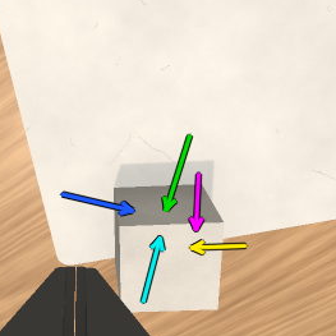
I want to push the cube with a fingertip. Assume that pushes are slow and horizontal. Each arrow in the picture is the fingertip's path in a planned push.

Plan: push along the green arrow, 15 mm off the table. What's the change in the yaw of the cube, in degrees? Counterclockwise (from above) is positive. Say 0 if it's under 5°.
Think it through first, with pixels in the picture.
The push goes from (189, 136) to (166, 209).
In the picture, it goes mostly down.
The center of mass is at (163, 245). Projected to the push's height, it's at (159, 234).
The push's line passes through the center of mass.
Pushing down, through the center of mass, slides it with almost no turn.
Answer: 0
